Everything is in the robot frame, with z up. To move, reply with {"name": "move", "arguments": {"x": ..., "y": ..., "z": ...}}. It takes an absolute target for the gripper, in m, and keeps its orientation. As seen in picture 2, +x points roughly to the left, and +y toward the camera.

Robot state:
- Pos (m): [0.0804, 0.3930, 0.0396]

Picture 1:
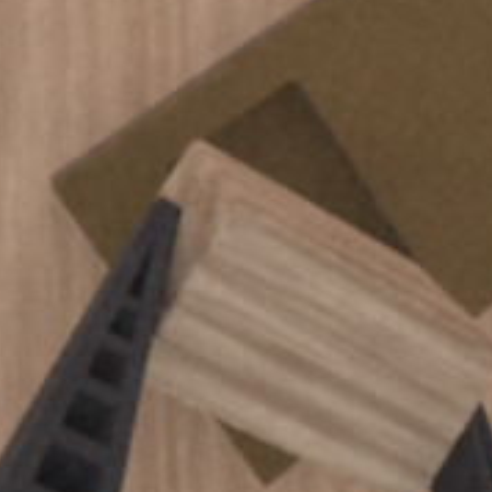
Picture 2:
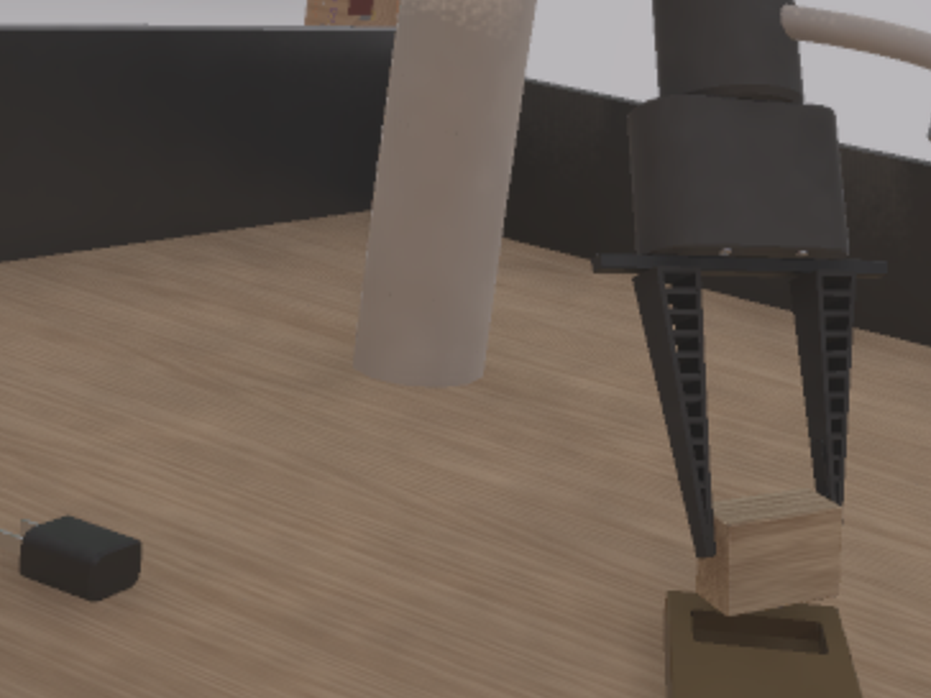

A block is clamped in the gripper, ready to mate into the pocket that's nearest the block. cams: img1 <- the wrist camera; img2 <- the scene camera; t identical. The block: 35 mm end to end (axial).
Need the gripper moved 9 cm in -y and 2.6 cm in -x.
{"name": "move", "arguments": {"x": 0.0544, "y": 0.3030, "z": 0.0396}}
